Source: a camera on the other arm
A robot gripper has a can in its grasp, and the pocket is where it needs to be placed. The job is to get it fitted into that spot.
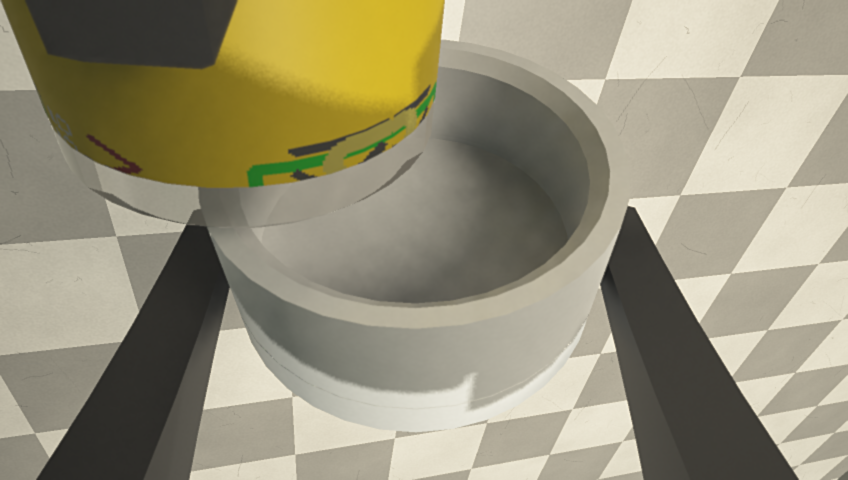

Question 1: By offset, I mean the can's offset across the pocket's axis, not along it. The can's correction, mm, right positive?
18.5 mm

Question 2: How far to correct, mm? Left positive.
-18.5 mm

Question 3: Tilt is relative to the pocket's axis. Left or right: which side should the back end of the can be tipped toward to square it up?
Left

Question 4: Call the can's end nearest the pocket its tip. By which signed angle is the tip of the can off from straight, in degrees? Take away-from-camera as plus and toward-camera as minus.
-4°

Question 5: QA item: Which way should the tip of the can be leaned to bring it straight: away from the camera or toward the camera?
The tip should be leaned 4° away from the camera.
